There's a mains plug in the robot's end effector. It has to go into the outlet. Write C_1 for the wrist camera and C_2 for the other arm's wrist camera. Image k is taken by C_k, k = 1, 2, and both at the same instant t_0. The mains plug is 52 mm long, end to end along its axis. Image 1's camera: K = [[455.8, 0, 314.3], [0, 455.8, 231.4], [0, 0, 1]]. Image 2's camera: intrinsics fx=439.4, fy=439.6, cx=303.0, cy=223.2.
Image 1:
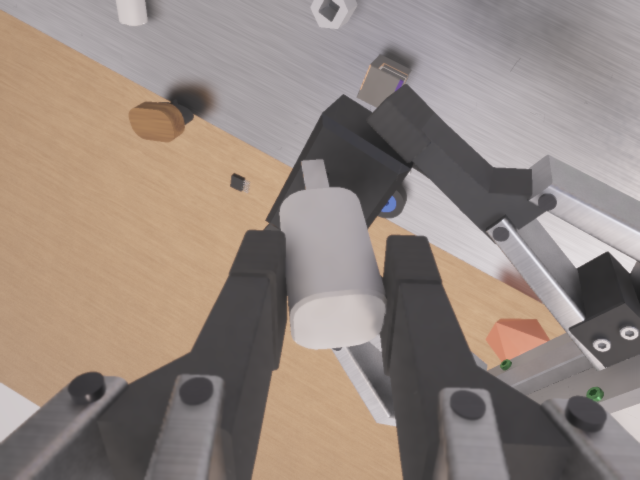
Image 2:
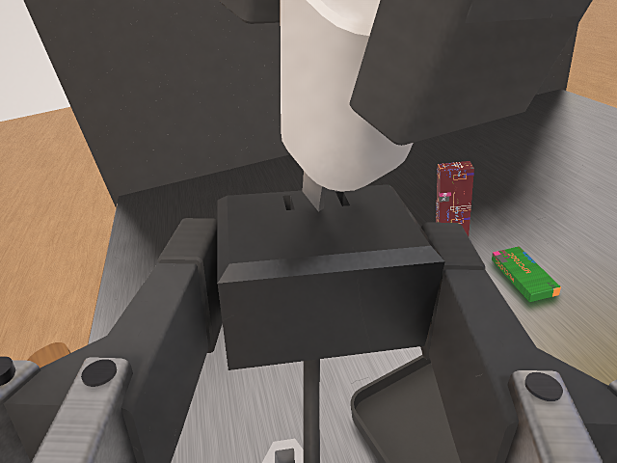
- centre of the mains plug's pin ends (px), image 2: (335, 187)
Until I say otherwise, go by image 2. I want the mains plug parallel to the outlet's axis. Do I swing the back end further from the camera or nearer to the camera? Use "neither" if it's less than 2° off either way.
further
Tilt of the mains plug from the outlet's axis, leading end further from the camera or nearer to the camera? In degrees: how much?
29° further
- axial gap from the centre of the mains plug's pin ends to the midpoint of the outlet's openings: 3.0 mm
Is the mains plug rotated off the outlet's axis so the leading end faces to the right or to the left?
left
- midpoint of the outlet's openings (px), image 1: (309, 185)
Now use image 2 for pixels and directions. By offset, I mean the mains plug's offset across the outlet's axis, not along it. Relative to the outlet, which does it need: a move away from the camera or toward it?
toward
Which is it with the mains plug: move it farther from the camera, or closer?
Move it closer to the camera, 1.2 mm.
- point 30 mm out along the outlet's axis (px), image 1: (272, 231)
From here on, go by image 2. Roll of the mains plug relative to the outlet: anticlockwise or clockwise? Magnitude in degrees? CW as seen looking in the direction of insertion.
26° anticlockwise
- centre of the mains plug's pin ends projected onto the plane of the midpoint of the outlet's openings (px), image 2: (334, 198)
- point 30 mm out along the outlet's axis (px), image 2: (320, 66)
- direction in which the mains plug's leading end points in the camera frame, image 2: [-0.04, 0.47, 0.88]
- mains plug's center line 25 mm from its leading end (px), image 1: (323, 237)
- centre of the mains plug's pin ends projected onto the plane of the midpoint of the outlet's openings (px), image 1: (315, 174)
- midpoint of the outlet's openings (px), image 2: (315, 200)
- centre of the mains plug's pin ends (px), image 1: (312, 178)
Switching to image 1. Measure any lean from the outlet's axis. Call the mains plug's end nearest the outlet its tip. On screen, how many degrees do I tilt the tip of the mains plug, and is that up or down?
15°, down
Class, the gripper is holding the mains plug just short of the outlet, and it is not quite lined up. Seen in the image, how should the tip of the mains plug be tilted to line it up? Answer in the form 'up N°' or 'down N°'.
down 15°
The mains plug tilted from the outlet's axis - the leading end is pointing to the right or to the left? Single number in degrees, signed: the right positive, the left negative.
-24
